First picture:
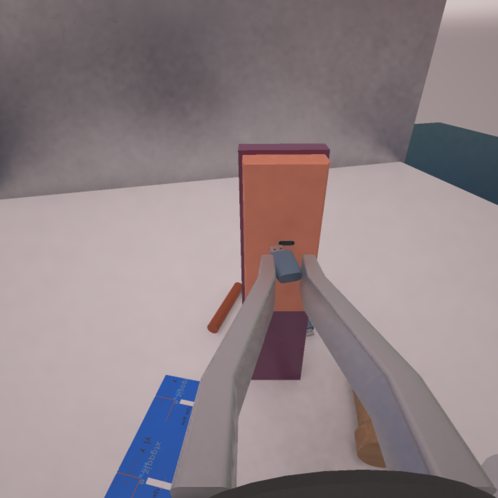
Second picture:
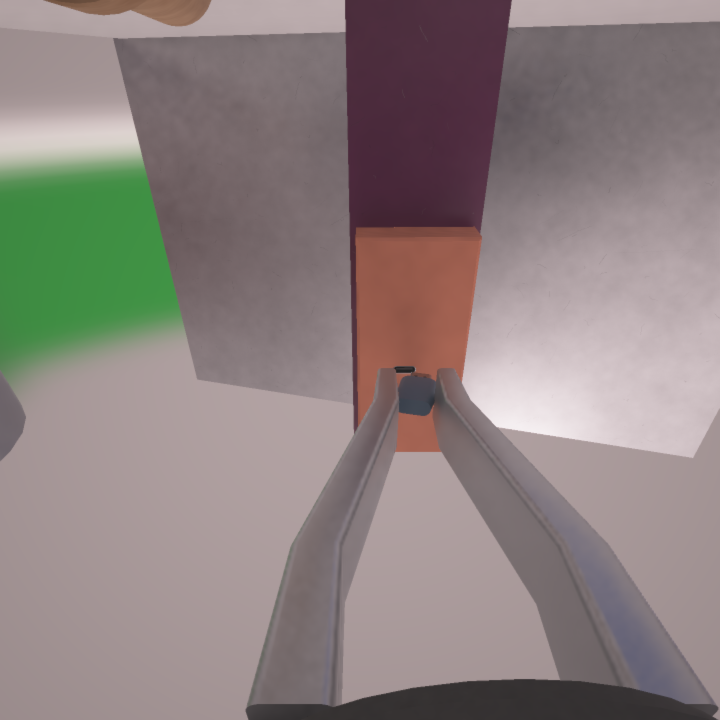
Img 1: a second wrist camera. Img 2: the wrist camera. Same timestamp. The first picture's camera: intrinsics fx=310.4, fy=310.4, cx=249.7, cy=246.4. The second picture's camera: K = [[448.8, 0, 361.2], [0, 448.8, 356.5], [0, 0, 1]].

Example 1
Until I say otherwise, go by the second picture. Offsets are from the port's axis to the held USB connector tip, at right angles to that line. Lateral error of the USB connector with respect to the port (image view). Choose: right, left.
Right
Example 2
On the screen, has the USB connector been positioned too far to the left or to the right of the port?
It has been positioned too far to the right.
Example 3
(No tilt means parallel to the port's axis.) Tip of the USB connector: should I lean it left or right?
Left.
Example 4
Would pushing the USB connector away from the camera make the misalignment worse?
Yes
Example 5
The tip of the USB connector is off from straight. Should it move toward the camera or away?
toward
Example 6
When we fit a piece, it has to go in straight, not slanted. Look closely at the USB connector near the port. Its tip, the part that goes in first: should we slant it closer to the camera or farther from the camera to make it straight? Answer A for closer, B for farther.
A
